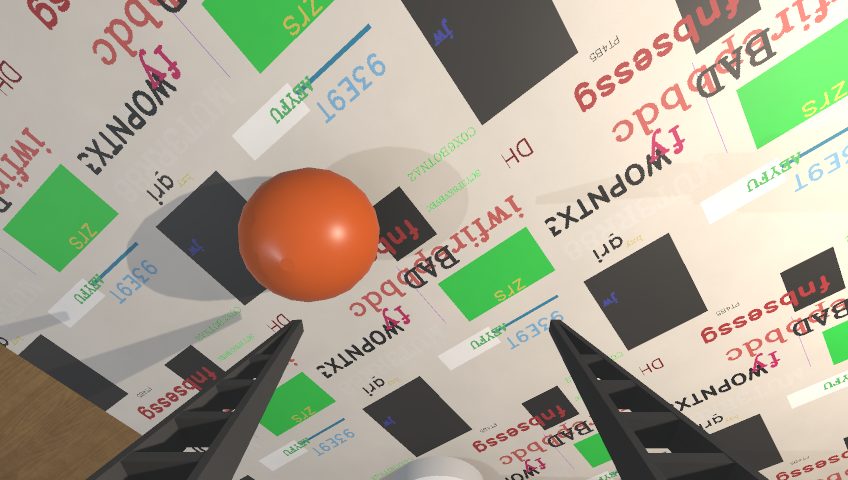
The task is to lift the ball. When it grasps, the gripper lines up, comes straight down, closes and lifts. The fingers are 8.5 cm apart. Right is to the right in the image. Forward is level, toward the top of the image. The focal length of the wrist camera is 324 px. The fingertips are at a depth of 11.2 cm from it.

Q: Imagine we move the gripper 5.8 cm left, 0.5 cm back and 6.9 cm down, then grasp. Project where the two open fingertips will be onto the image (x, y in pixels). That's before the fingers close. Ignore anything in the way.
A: (243, 254) and (398, 253)

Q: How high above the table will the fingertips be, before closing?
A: 3.7 cm

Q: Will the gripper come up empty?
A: No.
